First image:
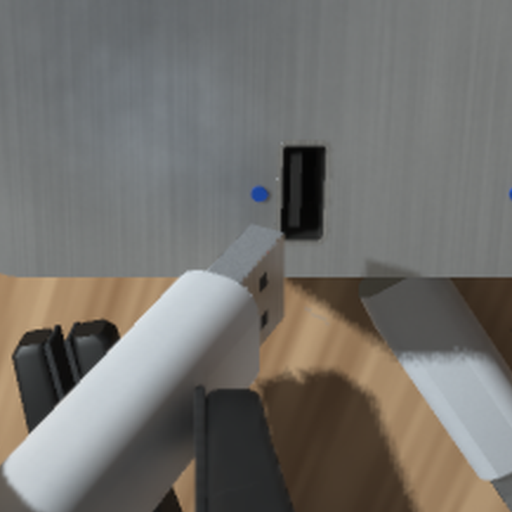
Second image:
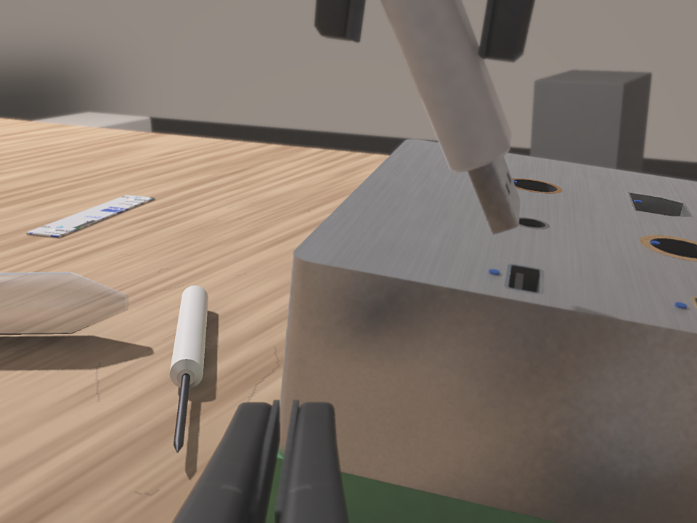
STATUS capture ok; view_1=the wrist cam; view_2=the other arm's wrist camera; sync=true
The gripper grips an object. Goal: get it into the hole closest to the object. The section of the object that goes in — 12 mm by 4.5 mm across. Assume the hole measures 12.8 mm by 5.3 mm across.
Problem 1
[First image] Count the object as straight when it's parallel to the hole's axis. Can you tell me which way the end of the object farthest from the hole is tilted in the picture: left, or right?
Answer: Left
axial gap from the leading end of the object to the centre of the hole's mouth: 11.7 mm
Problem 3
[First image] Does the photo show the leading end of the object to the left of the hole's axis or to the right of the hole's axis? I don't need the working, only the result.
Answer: left
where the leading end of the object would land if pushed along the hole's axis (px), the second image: (495, 282)
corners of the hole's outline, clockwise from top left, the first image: (283, 145), (326, 145), (322, 240), (280, 240)
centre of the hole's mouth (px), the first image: (303, 193)
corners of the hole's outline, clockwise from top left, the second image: (511, 264), (540, 270), (539, 293), (507, 287)
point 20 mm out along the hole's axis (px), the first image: (317, 265)
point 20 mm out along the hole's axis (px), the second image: (546, 168)
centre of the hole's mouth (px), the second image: (524, 278)
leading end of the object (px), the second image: (507, 217)
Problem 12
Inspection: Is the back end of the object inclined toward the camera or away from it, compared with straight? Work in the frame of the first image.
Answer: The back end is inclined 3° away from the camera.
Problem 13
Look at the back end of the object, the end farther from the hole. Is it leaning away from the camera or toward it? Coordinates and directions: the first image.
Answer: Away
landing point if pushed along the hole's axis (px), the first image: (262, 228)
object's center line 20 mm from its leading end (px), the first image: (184, 367)
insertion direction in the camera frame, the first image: [0.00, -0.37, 0.93]
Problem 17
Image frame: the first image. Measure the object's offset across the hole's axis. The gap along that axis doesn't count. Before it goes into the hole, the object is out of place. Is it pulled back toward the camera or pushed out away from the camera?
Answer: Pushed out
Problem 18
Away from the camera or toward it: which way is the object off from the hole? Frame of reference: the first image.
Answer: away
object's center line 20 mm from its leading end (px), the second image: (464, 108)
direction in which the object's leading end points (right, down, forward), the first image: [0.48, -0.45, 0.75]
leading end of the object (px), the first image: (267, 270)
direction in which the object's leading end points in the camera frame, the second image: [0.40, 0.86, 0.32]
